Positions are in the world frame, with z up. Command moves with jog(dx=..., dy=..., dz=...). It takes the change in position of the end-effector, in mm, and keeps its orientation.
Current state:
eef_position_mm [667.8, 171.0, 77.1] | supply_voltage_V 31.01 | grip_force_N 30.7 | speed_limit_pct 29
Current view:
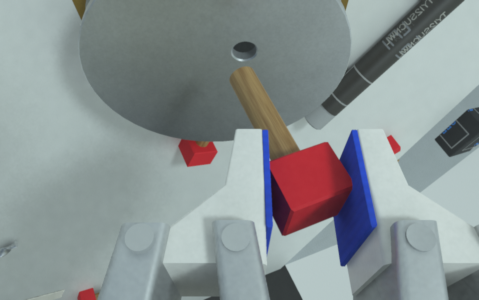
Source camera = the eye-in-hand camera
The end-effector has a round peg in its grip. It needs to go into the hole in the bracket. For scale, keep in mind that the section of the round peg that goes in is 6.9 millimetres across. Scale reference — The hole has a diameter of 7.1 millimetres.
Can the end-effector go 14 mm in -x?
jog(dx=-14.0, dy=0.0, dz=0.0)
